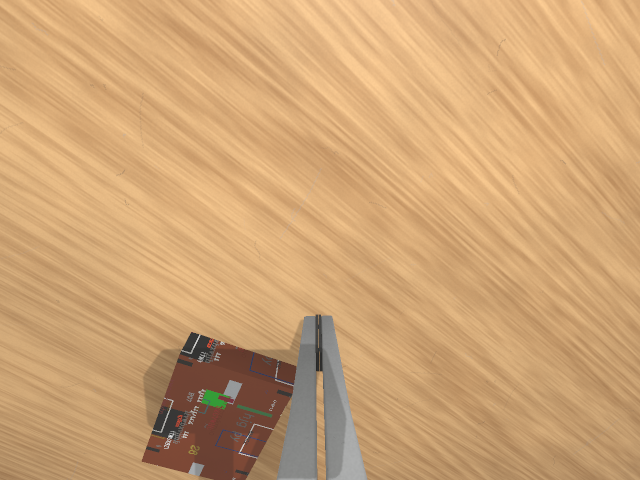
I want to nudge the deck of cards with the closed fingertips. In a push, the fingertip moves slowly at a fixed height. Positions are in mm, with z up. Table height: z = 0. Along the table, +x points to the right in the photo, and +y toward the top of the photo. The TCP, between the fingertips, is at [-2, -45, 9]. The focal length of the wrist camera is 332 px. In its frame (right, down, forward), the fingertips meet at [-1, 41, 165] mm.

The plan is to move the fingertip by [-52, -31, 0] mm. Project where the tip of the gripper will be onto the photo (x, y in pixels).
[219, 372]

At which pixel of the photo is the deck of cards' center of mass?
[218, 414]

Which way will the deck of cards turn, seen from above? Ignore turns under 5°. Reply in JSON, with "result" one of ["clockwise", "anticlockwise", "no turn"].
{"result": "anticlockwise"}
